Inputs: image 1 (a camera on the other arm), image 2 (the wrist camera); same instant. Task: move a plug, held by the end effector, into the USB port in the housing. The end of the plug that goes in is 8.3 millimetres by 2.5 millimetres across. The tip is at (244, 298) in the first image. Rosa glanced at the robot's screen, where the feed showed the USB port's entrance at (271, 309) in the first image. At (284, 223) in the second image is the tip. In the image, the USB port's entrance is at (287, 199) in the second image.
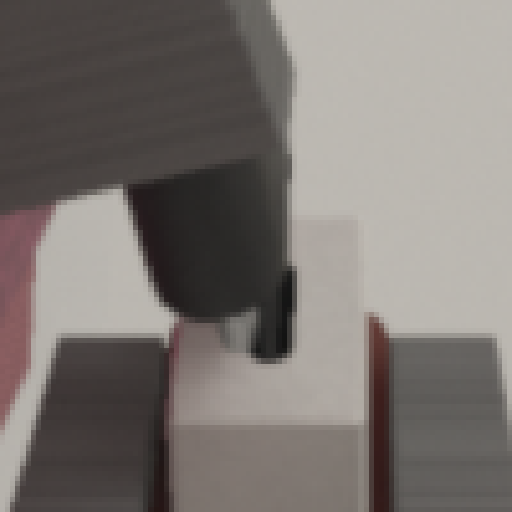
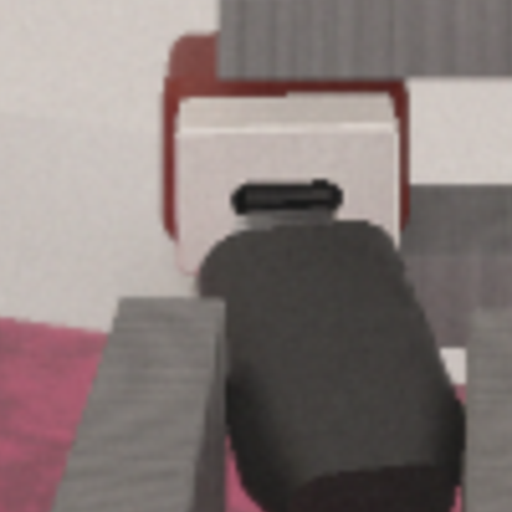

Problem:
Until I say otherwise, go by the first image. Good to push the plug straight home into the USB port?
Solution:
No. Tilt the plug's rear end 8° to the right and 8° away from the viewer, pivoting on its tip. Move the plug 1.6 mm to the right. Then slide it straight in.
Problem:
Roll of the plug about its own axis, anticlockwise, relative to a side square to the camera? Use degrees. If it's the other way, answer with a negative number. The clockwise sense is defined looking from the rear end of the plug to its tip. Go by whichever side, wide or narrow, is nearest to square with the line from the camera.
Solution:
-14
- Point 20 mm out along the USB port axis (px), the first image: (265, 41)
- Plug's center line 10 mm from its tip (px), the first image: (215, 187)
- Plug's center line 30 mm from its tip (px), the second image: (355, 453)
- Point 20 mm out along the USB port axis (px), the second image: (290, 303)
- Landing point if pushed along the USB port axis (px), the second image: (284, 220)
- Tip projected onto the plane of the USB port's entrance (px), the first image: (244, 307)
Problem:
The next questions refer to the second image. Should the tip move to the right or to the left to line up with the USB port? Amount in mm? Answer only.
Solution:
Right, 0.3 mm
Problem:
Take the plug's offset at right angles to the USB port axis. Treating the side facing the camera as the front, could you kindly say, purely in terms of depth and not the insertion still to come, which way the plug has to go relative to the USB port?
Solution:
Toward the front
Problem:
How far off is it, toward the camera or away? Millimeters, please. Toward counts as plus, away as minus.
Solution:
-1.7 mm
